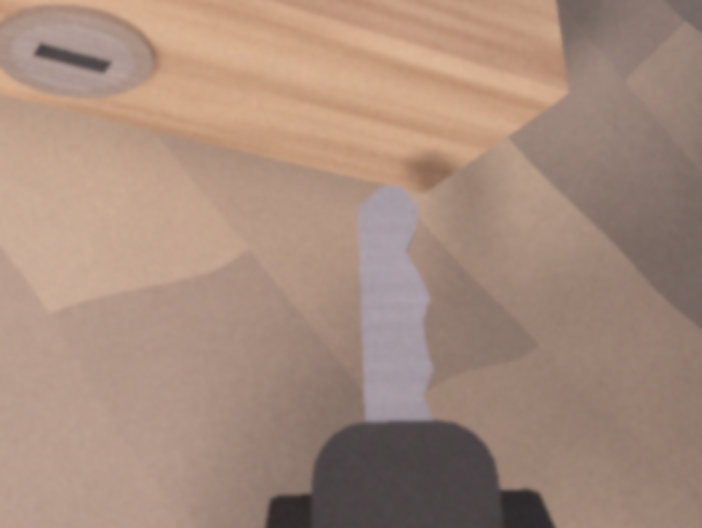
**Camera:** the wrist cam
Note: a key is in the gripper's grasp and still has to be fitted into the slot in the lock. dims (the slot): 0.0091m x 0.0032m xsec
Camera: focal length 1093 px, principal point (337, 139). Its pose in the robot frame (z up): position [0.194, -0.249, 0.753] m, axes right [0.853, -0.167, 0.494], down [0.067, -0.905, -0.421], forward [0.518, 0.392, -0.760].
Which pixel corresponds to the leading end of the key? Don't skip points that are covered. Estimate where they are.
(390, 190)

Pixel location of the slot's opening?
(73, 58)

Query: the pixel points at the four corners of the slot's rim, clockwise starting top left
(40, 42), (113, 61), (104, 73), (32, 55)

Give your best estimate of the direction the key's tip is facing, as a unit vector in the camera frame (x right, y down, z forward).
[-0.02, -0.88, 0.47]

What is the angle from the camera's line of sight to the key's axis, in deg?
64.5

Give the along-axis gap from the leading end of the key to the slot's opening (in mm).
11

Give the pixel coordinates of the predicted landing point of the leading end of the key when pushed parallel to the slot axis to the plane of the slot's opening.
(386, 115)

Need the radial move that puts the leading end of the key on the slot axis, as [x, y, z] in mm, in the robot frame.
[-41.0, 7.0, -5.6]

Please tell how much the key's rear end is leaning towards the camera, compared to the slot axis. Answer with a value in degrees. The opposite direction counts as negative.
0.0

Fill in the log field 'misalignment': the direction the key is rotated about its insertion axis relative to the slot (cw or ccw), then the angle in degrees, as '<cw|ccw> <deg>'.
ccw 29.8

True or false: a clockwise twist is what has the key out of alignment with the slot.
False

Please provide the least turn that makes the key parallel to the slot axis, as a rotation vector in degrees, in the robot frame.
[0, 0, 0]

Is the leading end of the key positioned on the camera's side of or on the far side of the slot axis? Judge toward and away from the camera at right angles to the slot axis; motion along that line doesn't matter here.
far side

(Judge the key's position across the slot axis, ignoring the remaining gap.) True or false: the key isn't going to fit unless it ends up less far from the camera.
True

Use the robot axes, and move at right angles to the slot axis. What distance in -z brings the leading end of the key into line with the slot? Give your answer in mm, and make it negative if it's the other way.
6
